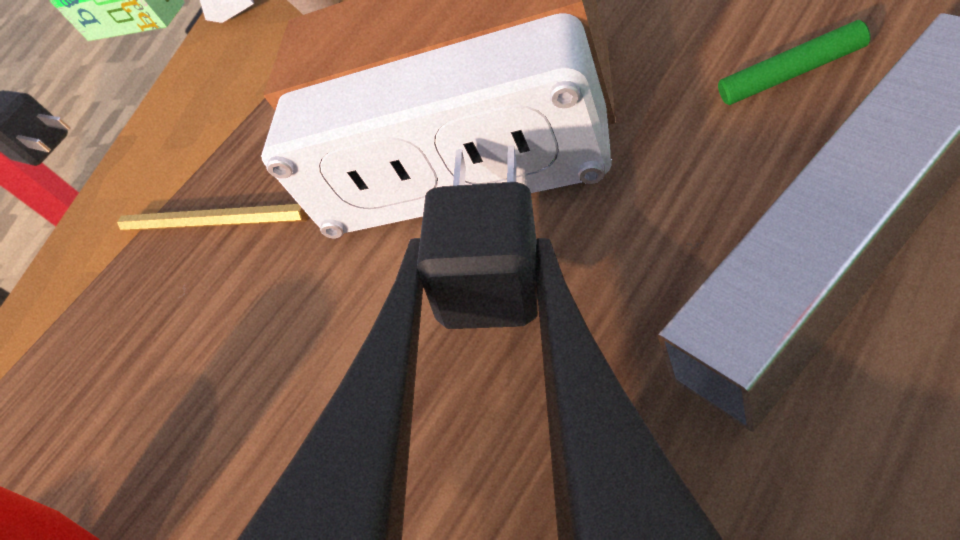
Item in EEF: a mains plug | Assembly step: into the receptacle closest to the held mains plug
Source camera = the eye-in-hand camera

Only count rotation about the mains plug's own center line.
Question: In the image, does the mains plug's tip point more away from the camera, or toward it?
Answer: Away
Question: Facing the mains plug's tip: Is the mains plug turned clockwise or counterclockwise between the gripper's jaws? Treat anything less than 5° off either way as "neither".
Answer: Clockwise
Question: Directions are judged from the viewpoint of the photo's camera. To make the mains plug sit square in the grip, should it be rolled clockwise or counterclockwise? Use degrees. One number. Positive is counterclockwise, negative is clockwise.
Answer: -8
